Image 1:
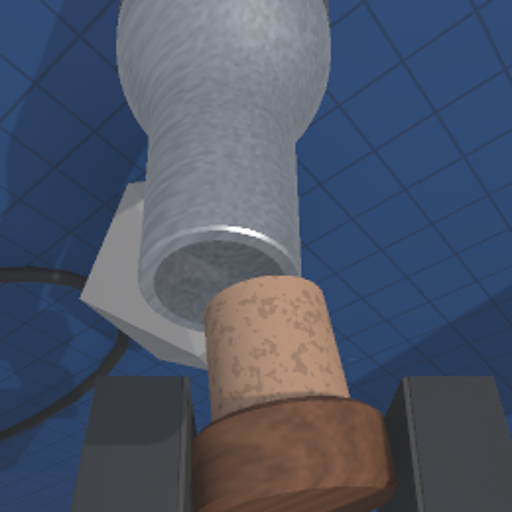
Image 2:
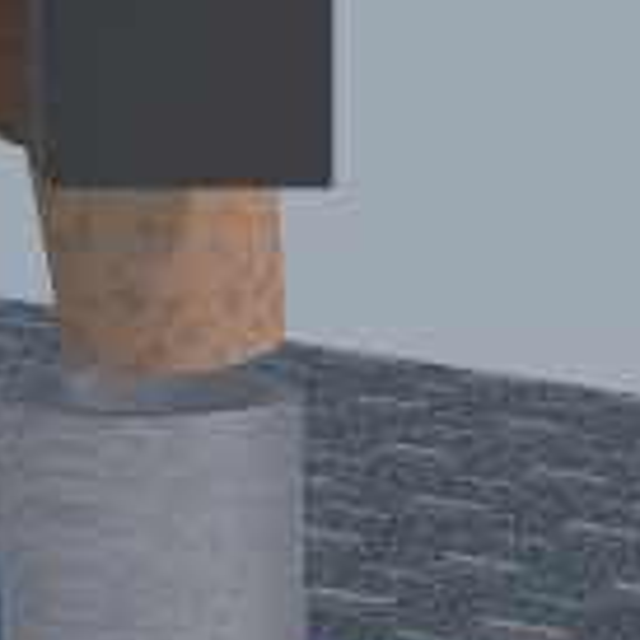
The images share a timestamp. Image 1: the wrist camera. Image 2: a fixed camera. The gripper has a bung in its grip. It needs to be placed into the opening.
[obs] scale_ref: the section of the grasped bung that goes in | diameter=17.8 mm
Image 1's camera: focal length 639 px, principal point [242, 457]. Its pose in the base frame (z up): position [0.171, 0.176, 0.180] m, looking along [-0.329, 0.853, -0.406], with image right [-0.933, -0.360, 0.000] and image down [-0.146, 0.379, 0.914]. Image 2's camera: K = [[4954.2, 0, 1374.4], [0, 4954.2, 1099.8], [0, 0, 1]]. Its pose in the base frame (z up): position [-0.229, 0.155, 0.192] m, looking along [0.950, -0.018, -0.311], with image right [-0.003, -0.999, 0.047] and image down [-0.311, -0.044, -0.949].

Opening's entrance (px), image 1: [220, 287]
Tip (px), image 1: [263, 310]
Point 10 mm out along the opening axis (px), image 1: [219, 348]
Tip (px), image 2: [175, 338]
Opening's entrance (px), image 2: [147, 389]
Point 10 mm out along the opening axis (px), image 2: [143, 258]
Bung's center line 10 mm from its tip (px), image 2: [158, 209]
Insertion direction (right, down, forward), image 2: [-0.05, 0.95, 0.31]
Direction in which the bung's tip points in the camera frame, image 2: [0.01, 0.88, 0.47]
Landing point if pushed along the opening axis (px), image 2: [177, 403]
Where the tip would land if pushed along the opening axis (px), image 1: [263, 281]
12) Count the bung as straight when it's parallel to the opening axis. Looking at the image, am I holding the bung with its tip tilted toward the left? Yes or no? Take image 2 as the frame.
No
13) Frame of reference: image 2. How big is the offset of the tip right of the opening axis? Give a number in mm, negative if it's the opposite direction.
+2.2
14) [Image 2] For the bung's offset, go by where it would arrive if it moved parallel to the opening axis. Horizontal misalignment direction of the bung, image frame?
right
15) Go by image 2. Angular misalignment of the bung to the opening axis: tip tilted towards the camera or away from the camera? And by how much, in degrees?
Away, 9°
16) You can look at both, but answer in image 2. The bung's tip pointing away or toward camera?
away
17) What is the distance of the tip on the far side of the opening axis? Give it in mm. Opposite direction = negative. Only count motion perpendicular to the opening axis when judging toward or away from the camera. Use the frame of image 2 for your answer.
-5.8
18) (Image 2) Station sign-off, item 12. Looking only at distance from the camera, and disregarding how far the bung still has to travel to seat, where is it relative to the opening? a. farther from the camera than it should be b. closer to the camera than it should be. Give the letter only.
b
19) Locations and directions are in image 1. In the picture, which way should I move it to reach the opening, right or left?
left
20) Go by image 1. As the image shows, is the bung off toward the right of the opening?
Yes
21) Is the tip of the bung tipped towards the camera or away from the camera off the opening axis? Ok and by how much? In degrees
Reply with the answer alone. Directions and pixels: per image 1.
Towards, 7°
